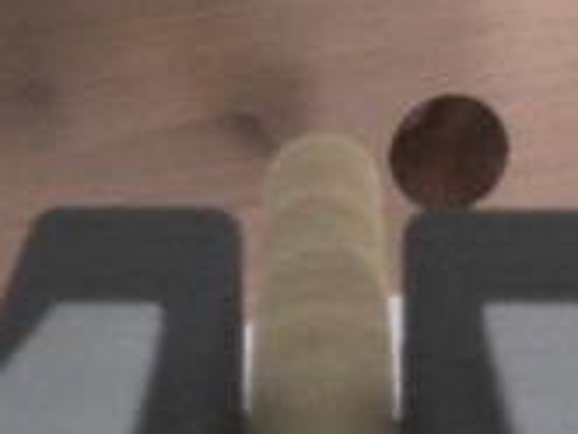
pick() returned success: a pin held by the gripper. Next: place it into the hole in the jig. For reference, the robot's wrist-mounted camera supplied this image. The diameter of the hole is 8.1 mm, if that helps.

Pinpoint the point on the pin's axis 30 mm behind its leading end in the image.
(322, 420)

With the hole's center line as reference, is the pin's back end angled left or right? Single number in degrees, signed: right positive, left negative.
-12

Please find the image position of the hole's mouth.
(449, 153)

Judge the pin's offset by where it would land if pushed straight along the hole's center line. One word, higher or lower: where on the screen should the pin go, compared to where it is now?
lower

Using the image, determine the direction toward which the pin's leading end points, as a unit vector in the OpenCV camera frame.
[-0.02, -0.30, 0.95]

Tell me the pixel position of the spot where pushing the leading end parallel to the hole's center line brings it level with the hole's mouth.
(294, 144)

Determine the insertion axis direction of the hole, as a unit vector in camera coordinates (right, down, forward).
[-0.23, -0.27, 0.94]

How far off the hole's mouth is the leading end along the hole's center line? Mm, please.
8.7 mm

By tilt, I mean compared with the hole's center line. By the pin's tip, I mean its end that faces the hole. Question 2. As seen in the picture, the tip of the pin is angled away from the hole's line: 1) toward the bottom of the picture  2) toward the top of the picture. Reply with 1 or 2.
2

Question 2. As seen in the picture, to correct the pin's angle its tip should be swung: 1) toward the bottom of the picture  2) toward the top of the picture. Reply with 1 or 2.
1

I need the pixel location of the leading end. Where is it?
(322, 187)

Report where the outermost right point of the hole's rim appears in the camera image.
(509, 149)
